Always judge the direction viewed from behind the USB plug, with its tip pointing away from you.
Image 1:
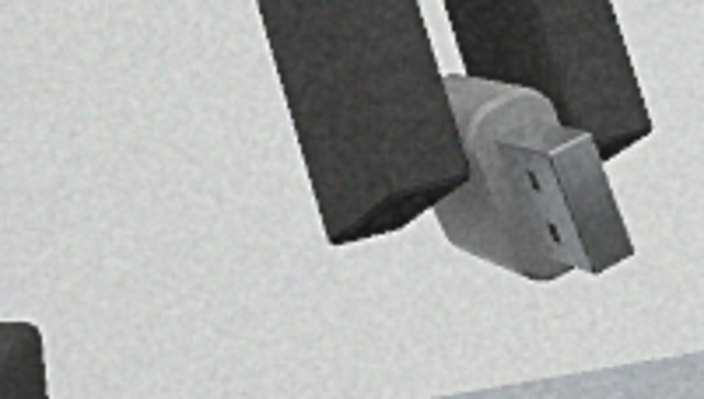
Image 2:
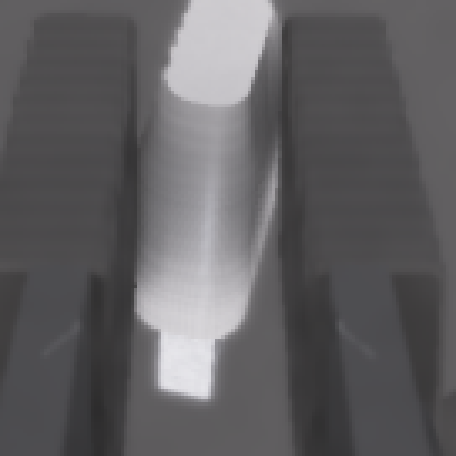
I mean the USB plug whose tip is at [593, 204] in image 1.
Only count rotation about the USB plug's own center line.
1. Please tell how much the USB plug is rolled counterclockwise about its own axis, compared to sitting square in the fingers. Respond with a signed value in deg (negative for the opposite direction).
-13

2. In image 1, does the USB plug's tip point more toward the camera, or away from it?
Toward

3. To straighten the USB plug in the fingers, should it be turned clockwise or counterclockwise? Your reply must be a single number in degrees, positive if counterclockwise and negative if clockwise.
13
